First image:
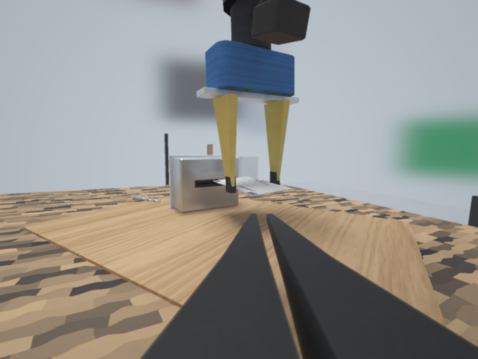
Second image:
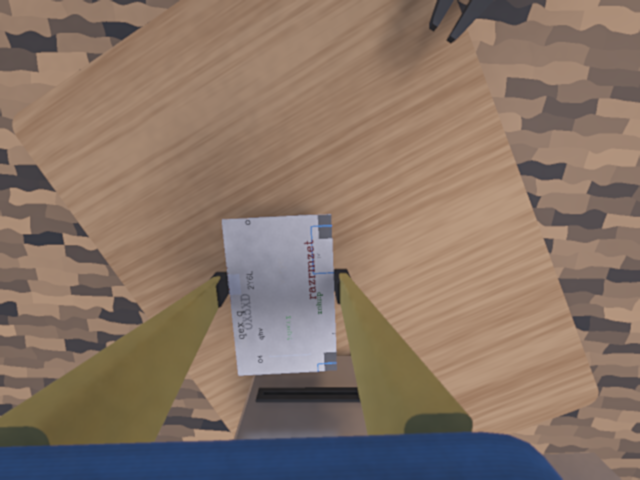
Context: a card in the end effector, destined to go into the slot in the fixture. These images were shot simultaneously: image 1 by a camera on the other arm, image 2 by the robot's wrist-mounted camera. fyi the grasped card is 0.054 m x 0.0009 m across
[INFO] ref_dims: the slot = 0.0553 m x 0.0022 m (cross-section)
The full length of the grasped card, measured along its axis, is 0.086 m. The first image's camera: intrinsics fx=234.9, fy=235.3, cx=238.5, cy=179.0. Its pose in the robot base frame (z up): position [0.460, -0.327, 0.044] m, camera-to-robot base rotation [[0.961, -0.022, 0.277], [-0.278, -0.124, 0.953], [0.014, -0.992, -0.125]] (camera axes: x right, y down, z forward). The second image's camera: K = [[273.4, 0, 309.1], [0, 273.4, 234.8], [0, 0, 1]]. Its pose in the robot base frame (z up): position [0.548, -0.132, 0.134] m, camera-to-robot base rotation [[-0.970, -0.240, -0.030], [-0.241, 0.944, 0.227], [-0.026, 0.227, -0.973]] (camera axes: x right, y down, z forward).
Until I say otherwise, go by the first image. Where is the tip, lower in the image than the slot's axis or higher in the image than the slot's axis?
Higher

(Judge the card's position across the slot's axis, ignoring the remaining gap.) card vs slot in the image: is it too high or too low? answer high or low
high

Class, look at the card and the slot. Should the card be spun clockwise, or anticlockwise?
clockwise

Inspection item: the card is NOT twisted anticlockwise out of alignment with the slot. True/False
False

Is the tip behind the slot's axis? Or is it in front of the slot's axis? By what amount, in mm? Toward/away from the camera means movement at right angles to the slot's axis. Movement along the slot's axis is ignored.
Behind, 9.2 mm

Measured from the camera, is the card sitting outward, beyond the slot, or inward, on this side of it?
Outward

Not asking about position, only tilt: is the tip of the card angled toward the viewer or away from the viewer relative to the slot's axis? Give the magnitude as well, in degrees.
Toward, 2°

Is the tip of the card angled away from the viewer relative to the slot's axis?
No
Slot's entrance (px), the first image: (216,182)
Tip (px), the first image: (231,178)
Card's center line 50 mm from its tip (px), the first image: (253,185)
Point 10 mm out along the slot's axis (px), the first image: (220,183)
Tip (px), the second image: (287,372)
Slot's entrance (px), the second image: (310,393)
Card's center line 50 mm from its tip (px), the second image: (281,286)
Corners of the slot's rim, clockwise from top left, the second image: (264,391), (356,391), (357,394), (263,394)
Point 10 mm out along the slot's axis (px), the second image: (309,378)
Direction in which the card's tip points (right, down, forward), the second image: [0.05, 0.98, 0.18]
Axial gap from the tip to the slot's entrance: 20.1 mm
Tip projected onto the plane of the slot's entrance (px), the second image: (289,403)
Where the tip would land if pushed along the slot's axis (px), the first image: (224,177)
